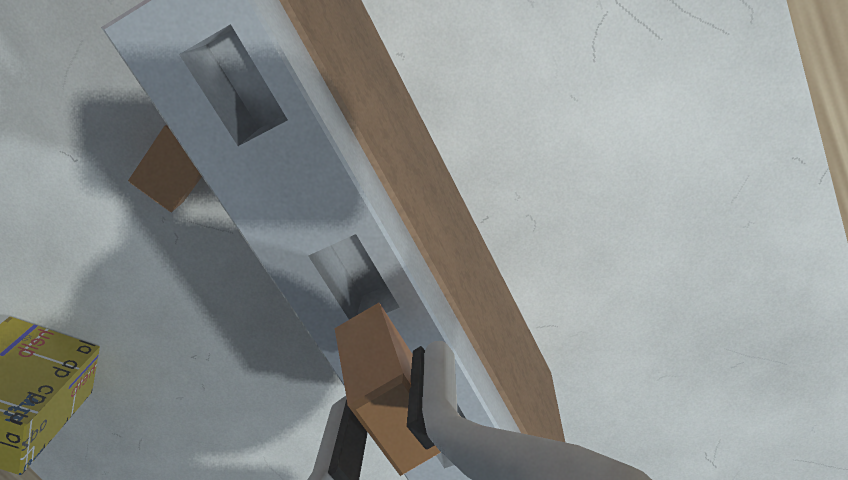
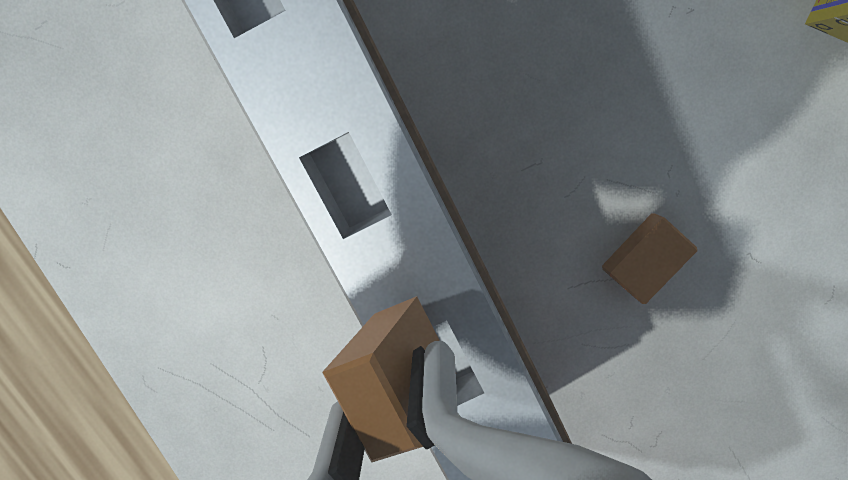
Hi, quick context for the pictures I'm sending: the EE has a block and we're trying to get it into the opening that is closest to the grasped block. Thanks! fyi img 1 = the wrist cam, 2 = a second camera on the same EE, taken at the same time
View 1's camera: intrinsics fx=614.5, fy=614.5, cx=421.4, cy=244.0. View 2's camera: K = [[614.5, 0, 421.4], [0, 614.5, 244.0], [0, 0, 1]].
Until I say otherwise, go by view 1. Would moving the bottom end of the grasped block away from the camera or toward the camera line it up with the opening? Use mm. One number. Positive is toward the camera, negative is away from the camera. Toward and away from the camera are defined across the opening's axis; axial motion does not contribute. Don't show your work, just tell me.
7

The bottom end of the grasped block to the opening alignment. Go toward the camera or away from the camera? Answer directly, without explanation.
toward

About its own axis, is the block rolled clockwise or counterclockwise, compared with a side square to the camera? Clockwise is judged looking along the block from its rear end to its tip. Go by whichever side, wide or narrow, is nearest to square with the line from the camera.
counterclockwise

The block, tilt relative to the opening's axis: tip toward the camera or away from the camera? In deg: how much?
away, 8 deg

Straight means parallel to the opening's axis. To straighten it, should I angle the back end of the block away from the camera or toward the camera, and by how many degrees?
Away from the camera, 8 degrees

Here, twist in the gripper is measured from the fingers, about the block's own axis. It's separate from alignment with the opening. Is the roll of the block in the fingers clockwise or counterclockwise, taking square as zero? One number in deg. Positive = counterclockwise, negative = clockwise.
-8
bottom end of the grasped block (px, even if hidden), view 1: (378, 345)
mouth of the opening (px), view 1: (354, 282)
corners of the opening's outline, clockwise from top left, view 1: (307, 255), (355, 233), (399, 307), (353, 326)
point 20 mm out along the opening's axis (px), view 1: (334, 341)
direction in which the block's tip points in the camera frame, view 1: [-0.21, -0.35, 0.91]
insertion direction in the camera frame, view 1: [0.06, -0.43, 0.90]
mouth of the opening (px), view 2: (442, 368)
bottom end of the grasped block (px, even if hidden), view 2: (416, 341)
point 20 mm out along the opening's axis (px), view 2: (447, 416)
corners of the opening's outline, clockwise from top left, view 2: (399, 343), (446, 320), (484, 393), (438, 414)
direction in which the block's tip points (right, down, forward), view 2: [0.26, -0.27, 0.93]
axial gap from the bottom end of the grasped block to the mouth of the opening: 8 mm
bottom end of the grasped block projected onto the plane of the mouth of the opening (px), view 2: (416, 326)
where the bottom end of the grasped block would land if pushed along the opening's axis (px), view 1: (383, 322)

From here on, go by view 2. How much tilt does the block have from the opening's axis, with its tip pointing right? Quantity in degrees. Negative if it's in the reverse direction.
16
